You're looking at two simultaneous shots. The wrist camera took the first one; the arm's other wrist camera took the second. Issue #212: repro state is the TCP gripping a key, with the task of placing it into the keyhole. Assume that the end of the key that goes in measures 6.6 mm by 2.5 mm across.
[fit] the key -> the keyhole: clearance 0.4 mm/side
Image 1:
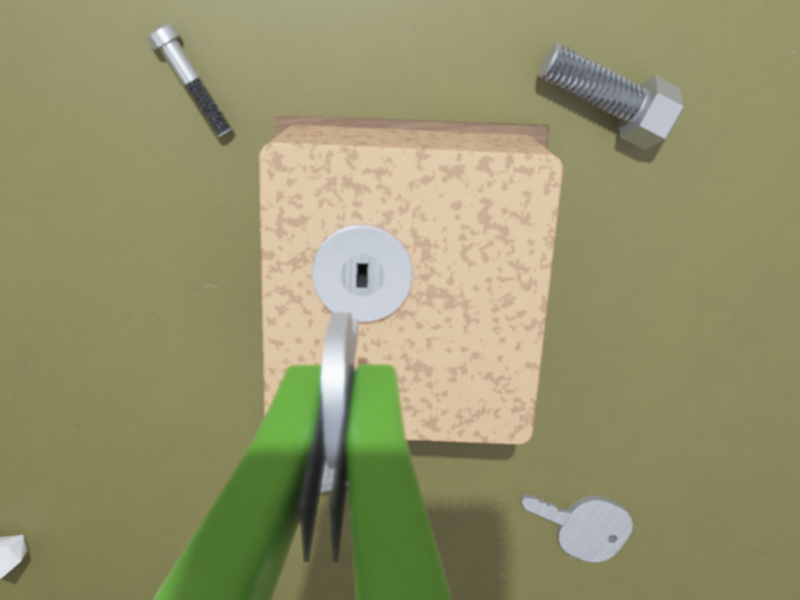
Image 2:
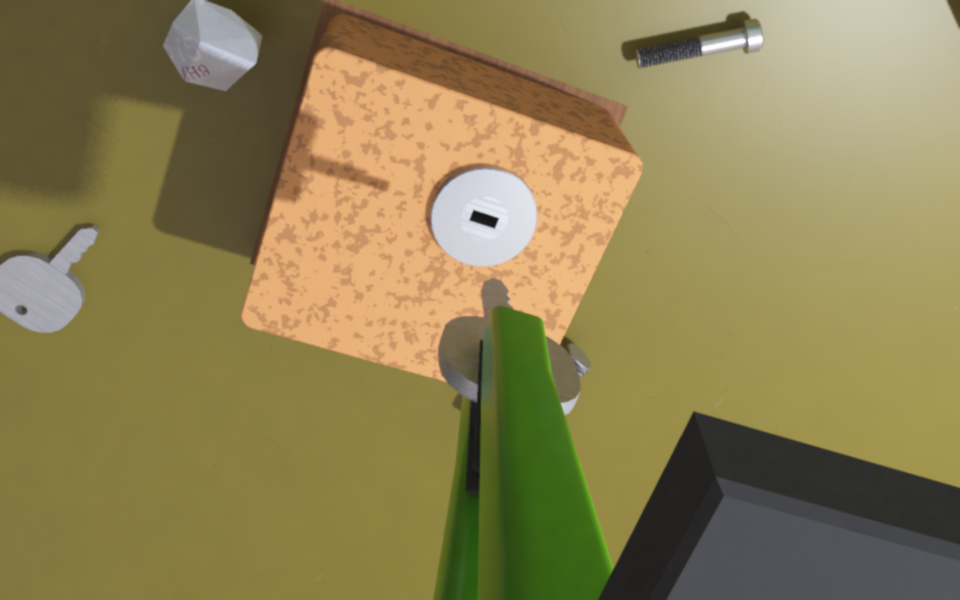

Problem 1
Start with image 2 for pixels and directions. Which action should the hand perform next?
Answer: Twist the key 3 degrees clockwise, as seen from its back end. Then slide it straight in.
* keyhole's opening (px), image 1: (362, 275)
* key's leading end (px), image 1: (352, 323)
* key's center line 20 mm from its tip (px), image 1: (346, 358)
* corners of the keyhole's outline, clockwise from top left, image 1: (356, 262), (368, 263), (367, 288), (355, 287)
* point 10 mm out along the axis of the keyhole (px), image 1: (360, 286)
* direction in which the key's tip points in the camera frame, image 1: [0.01, -0.33, 0.94]
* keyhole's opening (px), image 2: (484, 219)
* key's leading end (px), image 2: (495, 283)
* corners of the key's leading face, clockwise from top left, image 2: (492, 277), (501, 280), (497, 289), (489, 287)
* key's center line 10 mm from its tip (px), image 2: (498, 304)
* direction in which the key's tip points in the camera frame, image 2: [-0.06, -0.47, 0.88]
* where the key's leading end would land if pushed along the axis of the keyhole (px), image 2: (484, 219)
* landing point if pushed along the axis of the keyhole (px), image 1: (362, 275)
